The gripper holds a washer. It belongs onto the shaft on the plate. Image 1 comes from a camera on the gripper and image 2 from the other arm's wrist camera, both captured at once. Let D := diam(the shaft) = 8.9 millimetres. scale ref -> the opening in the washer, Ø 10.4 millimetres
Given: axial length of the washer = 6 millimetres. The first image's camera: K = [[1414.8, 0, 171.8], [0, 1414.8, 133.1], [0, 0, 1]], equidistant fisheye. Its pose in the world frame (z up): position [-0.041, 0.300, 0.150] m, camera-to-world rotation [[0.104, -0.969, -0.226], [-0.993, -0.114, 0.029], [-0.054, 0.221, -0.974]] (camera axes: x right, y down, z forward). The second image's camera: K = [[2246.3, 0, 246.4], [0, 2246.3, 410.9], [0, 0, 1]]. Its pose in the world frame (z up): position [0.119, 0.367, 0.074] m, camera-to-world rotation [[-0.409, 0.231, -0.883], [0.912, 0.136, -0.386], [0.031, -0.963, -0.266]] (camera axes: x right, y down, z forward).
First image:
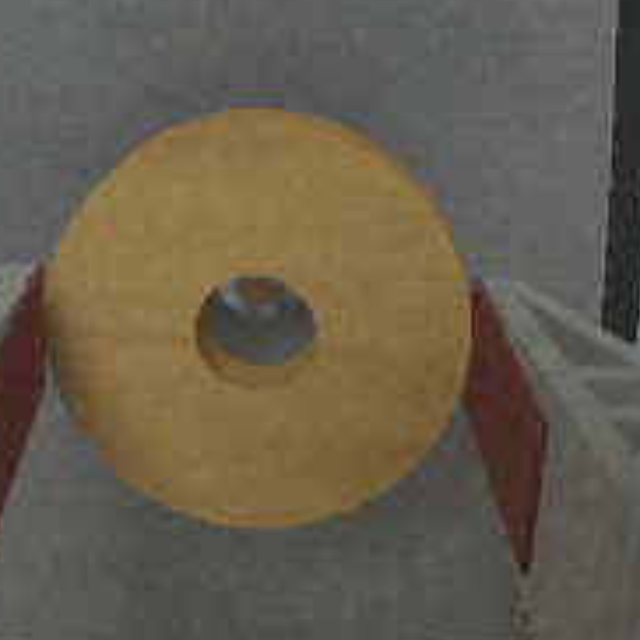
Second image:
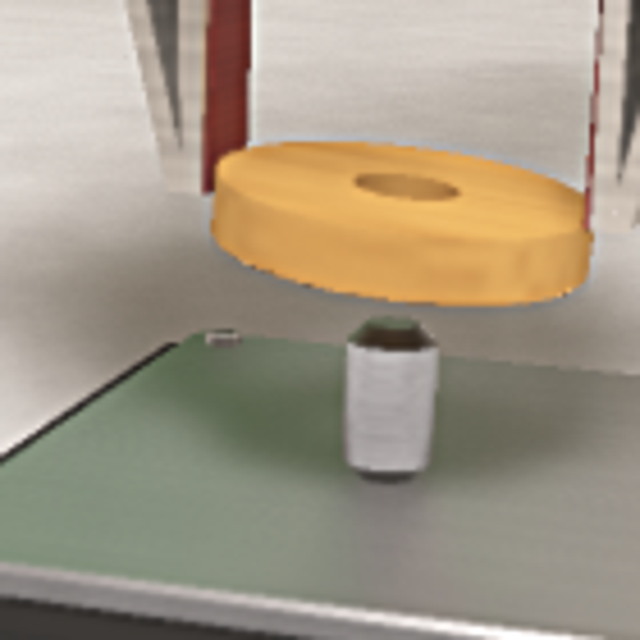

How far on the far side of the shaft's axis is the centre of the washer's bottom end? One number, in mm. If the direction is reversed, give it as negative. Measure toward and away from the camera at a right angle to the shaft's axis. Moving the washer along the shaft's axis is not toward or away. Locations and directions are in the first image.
0.6
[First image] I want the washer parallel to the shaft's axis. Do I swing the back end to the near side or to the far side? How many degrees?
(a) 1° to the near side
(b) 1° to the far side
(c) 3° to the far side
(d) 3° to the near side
c
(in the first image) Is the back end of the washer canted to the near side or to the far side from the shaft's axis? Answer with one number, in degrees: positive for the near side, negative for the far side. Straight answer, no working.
3
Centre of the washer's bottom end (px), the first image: [261, 311]
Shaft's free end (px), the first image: [260, 279]
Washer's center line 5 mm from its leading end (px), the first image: [256, 329]
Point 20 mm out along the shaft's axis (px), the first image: [262, 359]
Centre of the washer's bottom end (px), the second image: [398, 250]
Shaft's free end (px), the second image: [393, 322]
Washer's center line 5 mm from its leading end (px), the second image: [404, 200]
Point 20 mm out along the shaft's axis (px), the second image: [403, 118]
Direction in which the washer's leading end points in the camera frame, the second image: [-0.10, 0.94, 0.33]
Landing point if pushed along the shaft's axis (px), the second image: [394, 321]
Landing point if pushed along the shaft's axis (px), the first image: [260, 285]
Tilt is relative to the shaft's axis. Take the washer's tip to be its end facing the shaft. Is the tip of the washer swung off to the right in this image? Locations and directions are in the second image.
No.
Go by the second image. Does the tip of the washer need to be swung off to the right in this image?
Yes.
